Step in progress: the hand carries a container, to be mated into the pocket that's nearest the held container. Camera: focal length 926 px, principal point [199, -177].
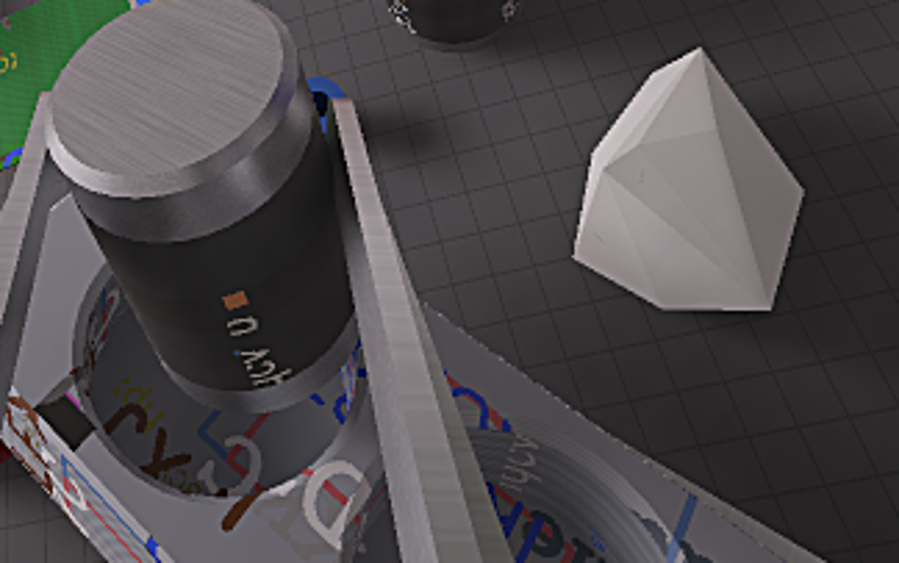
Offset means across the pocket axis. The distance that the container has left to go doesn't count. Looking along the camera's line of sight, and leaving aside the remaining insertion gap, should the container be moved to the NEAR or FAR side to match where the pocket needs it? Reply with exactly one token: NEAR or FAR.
NEAR
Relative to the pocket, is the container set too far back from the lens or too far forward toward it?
Too far back from the lens, 3.9 mm.
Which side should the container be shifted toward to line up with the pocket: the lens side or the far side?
the lens side
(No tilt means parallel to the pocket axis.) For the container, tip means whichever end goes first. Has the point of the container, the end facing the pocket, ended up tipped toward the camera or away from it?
Away from it
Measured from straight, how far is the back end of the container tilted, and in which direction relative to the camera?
2.0°, toward the camera
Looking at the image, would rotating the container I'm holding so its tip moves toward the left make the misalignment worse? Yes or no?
No
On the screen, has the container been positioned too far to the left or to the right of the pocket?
It has been positioned too far to the right.
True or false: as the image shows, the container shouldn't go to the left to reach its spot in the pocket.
False
